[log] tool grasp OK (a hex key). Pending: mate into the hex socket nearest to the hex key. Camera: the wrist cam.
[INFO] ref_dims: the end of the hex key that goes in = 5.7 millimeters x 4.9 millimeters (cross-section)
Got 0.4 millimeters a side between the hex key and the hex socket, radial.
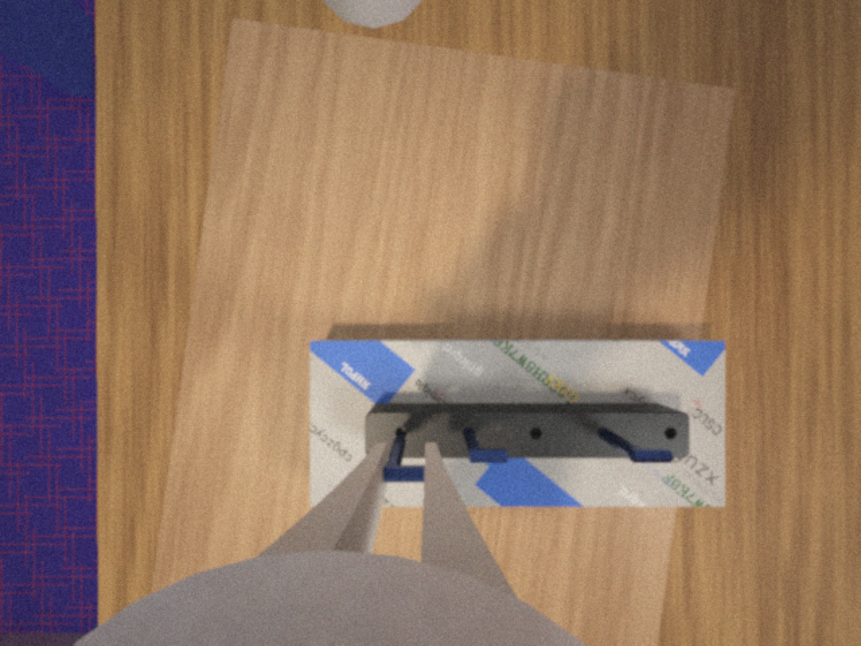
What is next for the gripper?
It's lined up and straight, so push it straight in.
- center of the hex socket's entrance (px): (401, 433)
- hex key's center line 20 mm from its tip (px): (395, 457)
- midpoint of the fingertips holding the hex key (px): (406, 463)
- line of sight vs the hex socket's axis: 19°
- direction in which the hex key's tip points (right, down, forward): [0.00, 0.00, 1.00]
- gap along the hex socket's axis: 9.1 mm
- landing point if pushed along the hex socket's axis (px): (401, 433)
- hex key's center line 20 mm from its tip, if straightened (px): (395, 457)
